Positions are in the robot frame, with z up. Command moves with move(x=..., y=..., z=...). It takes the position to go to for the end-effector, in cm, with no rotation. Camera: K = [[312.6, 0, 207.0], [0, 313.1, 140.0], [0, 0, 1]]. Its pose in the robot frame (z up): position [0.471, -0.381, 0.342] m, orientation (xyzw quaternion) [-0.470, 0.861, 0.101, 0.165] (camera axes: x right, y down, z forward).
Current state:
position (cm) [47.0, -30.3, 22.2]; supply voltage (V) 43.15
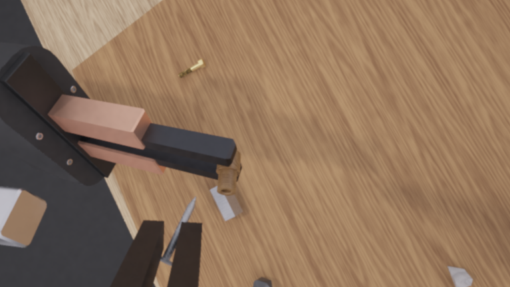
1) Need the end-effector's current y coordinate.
-30.3
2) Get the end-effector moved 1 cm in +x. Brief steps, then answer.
Now at [47.0, -30.3, 22.2]
Move by [1.0, 0.0, 0.0]
x: 47.0 + 1.0 = 48.0
y: -30.3 + 0.0 = -30.3
z: 22.2 + 0.0 = 22.2
So: move(x=48.0, y=-30.3, z=22.2)
